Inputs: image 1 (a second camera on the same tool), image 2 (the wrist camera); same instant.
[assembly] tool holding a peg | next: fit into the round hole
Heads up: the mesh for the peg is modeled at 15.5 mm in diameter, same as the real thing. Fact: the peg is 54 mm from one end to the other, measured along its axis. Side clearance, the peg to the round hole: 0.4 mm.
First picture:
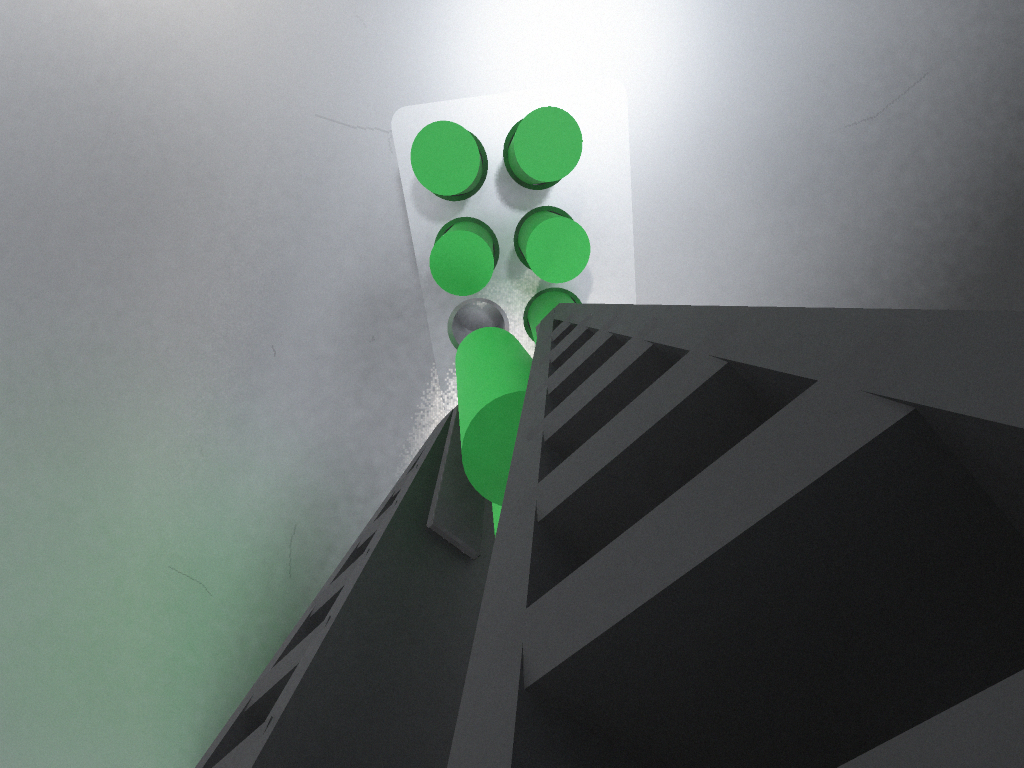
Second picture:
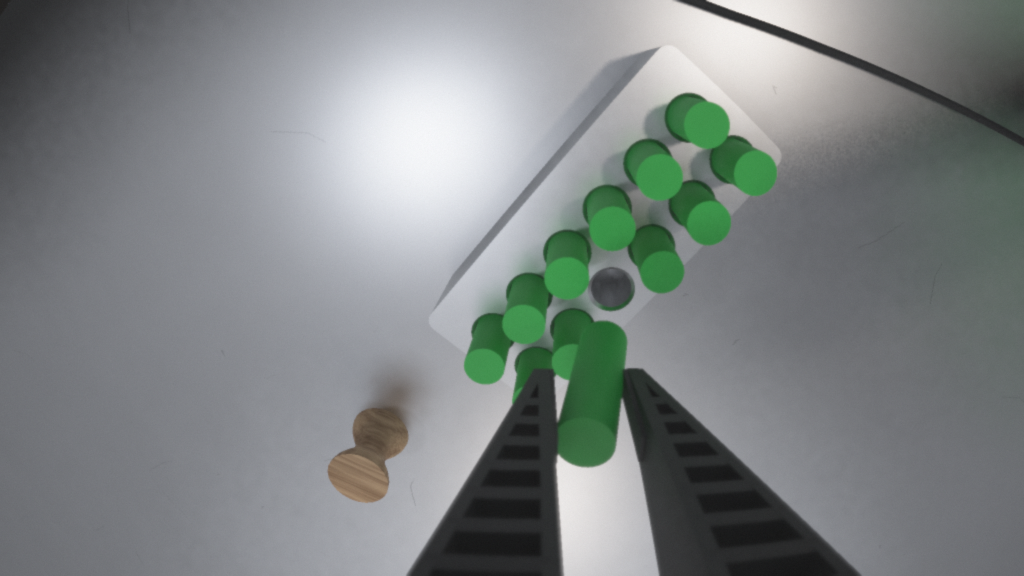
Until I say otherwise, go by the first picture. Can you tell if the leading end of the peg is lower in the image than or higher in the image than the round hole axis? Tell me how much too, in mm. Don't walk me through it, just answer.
Higher, 4 mm
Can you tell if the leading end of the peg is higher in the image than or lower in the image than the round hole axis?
Higher
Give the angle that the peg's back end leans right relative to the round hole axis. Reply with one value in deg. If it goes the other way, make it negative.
+5
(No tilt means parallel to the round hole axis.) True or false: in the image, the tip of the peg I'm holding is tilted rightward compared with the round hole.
False
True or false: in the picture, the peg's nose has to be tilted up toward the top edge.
True
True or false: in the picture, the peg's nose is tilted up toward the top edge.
False
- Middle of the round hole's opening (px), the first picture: (478, 328)
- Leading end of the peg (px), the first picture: (490, 361)
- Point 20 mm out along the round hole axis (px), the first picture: (477, 346)
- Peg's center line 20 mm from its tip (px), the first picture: (498, 383)
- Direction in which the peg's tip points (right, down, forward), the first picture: [-0.12, -0.25, 0.96]
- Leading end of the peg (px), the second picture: (603, 341)
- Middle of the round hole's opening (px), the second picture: (611, 289)
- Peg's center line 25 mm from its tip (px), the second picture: (596, 381)
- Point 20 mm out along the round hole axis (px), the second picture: (615, 309)
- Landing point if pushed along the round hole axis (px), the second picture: (597, 289)
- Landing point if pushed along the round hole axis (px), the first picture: (490, 315)
